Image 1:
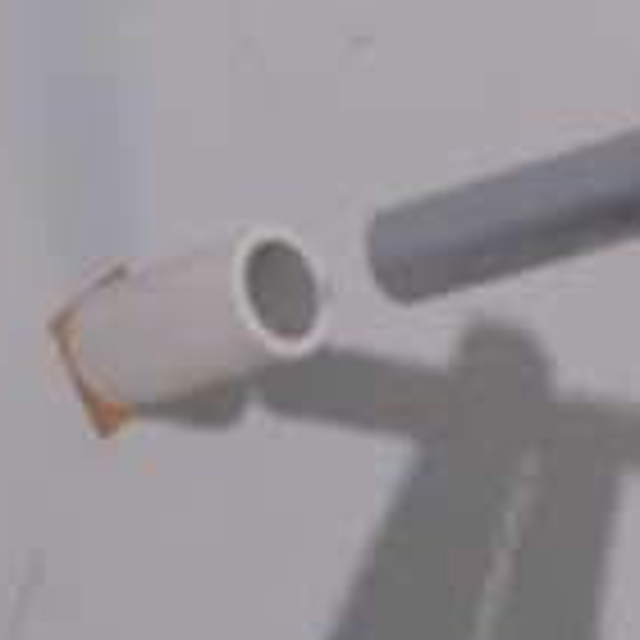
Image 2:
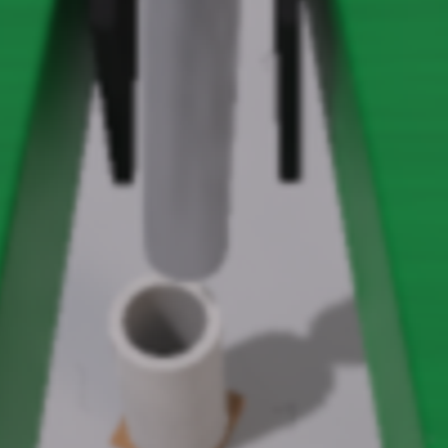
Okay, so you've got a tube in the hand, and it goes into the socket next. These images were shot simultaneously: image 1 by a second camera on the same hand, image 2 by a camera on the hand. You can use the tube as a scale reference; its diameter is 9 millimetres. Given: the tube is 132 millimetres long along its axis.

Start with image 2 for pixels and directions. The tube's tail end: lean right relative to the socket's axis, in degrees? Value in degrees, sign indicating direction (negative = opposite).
3.5
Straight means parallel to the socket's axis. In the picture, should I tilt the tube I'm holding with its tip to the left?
No
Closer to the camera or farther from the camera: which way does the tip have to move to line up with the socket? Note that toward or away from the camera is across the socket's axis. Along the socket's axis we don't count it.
closer
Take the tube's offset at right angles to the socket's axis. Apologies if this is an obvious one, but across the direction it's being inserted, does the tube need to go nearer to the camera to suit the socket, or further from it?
nearer
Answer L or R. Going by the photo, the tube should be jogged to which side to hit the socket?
L
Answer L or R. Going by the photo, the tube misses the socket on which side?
R
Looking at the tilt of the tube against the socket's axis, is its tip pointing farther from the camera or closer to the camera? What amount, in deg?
closer, 1.1°
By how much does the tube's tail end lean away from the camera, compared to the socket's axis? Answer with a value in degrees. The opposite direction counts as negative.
1.1
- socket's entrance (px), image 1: (282, 289)
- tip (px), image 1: (397, 256)
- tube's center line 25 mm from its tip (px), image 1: (614, 191)
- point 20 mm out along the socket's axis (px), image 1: (430, 238)
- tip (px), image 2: (185, 247)
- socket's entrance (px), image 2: (164, 320)
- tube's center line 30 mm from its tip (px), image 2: (190, 83)
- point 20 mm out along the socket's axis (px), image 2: (153, 231)
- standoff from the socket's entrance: 12.0 mm
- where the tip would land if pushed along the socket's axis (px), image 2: (190, 299)
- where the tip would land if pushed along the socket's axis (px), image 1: (312, 286)
